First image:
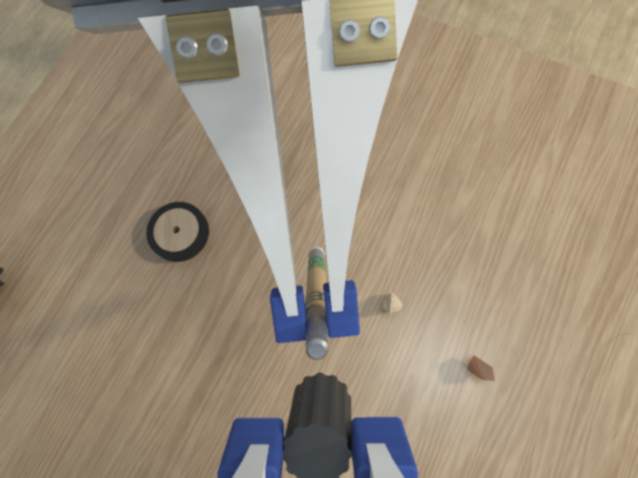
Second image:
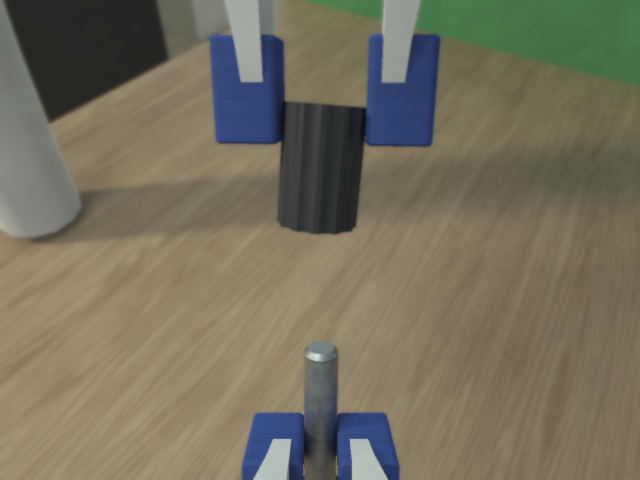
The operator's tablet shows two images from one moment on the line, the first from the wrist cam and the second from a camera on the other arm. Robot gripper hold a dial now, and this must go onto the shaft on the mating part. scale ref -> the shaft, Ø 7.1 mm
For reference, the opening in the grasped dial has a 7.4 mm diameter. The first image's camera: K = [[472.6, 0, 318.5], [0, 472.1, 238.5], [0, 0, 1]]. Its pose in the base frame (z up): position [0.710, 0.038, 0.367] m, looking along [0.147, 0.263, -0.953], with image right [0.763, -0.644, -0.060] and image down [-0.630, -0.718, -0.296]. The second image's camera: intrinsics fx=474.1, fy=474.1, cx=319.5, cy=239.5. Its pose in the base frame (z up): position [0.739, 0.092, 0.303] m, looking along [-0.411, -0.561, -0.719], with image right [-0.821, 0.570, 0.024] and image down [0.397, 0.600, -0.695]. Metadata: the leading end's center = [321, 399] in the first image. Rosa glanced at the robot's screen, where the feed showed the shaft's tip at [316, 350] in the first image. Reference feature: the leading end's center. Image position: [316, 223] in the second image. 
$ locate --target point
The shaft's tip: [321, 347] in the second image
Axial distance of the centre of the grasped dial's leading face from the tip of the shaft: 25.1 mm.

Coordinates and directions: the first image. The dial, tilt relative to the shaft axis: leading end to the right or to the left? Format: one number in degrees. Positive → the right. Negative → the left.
4
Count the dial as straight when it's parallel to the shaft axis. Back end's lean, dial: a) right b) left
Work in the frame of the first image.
b
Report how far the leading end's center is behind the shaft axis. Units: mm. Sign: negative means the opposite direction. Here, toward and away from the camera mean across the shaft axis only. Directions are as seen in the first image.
2.1
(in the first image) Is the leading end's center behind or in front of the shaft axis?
behind
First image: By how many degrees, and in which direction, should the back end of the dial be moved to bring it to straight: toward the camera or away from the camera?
2°, toward the camera
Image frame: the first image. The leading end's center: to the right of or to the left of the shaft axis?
right
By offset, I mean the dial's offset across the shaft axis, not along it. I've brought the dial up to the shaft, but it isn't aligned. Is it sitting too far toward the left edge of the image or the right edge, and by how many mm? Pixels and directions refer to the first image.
The right edge, 1.2 mm
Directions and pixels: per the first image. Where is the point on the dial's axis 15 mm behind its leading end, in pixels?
[318, 435]
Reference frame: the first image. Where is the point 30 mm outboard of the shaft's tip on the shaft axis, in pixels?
[317, 401]
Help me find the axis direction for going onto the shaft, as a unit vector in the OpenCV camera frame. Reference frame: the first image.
[-0.01, -0.18, 0.98]
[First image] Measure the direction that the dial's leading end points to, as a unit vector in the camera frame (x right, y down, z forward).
[0.06, -0.21, 0.98]
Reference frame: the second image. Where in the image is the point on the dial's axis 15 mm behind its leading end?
[322, 142]
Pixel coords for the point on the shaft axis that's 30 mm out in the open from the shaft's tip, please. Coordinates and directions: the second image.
[322, 201]
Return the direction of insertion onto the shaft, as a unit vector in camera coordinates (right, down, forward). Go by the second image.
[-0.01, 0.95, 0.31]
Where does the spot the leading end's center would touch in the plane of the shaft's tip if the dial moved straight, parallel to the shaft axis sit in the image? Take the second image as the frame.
[316, 341]
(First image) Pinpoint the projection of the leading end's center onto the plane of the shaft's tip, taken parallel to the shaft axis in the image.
[320, 357]
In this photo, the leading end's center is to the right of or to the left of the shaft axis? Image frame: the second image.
left
